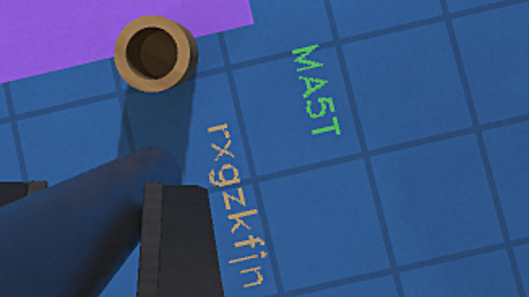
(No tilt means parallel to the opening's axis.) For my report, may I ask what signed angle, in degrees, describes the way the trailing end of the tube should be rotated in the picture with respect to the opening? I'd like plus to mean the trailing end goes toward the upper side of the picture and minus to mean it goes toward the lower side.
-2°
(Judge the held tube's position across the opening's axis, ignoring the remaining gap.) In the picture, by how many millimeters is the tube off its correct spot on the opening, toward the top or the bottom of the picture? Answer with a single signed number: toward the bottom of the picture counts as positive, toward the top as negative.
+15.8 mm
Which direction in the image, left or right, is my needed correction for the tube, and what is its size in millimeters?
Left, 5.1 mm
